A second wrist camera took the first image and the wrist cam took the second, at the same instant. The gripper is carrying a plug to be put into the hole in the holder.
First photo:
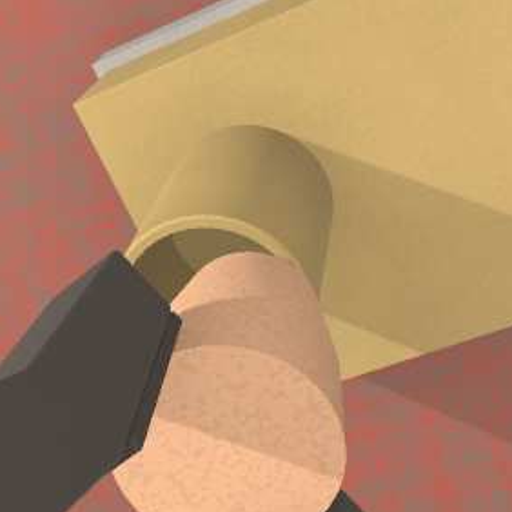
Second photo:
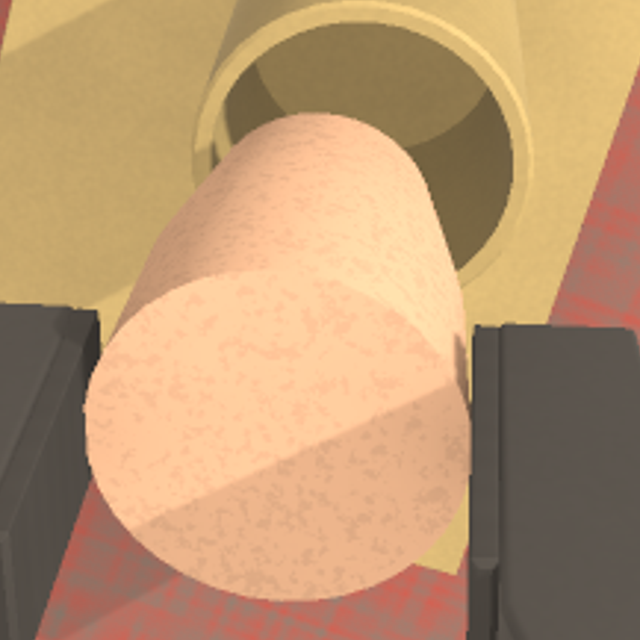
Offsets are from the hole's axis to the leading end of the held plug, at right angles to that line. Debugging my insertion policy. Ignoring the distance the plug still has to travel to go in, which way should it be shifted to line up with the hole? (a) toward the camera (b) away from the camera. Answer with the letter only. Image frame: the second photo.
a

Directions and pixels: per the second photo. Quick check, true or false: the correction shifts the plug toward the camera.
True

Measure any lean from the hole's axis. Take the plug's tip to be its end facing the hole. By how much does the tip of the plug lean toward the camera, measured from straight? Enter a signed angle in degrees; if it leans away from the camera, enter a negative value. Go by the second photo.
2.5°

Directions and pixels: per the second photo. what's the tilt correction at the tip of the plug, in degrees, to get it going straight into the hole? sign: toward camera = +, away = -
-2.5°

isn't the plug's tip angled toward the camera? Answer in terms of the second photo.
yes

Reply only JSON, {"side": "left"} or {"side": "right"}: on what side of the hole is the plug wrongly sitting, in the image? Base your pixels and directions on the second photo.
{"side": "left"}
